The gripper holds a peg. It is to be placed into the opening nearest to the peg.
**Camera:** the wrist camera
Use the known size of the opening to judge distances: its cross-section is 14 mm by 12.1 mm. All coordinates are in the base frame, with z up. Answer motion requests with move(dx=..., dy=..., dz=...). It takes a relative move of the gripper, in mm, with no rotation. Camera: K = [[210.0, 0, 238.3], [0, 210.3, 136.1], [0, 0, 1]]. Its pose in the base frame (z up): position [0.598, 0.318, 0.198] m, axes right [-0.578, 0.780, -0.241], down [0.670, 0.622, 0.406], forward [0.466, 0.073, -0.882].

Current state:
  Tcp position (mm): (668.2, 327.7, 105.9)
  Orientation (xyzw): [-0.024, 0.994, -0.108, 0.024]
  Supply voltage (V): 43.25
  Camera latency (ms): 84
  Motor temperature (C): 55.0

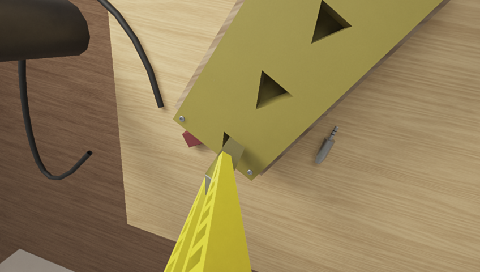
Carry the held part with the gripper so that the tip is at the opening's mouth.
move(dx=3.9, dy=-4.4, dz=-5.7)

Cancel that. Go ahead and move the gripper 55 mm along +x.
move(dx=55.0, dy=0.0, dz=0.0)
